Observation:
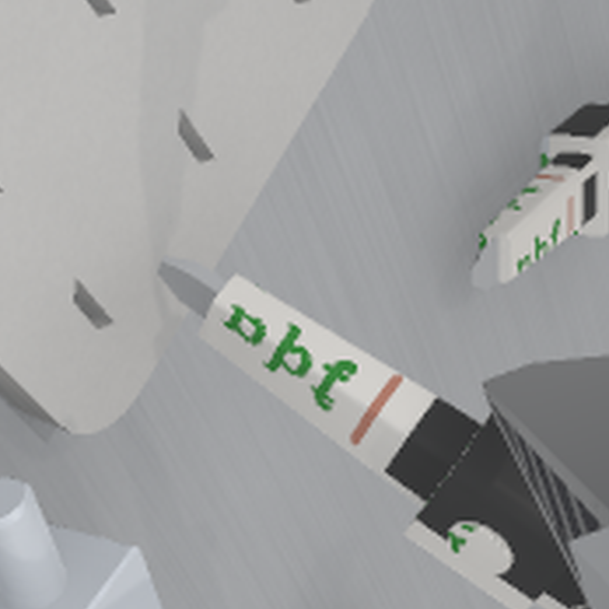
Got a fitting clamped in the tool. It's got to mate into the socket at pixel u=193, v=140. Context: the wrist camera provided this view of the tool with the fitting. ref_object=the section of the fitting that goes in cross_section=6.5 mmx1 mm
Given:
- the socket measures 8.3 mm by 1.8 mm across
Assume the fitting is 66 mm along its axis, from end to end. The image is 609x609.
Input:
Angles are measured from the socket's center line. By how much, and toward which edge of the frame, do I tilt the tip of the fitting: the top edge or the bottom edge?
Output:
17.4° toward the bottom edge
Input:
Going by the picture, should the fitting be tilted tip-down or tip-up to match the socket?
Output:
tip-down
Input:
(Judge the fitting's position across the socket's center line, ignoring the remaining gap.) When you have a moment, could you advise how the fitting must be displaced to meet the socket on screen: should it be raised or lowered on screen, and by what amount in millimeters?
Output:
Raised, 12.0 mm
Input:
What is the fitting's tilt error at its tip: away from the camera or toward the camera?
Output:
The tip is off by 25.8° toward the camera.
